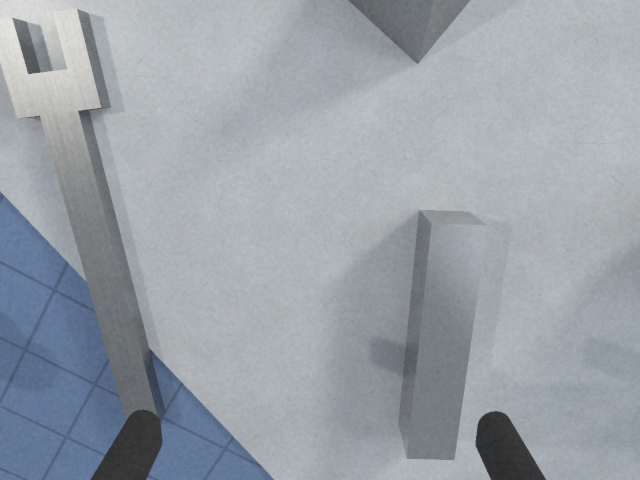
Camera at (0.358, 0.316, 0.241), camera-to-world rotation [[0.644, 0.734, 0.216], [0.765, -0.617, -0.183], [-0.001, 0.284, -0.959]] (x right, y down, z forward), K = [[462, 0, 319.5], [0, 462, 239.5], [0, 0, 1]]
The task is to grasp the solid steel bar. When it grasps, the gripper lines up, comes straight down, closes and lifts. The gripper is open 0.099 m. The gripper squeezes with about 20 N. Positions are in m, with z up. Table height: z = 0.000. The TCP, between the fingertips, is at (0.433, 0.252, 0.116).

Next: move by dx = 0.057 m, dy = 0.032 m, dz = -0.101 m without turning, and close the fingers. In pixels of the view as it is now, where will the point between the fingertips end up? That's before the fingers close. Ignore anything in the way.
(432, 339)

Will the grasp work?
Yes.

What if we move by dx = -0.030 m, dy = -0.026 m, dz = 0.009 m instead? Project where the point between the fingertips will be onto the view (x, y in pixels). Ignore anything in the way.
(186, 430)

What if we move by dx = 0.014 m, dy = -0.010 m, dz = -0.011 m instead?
(322, 450)
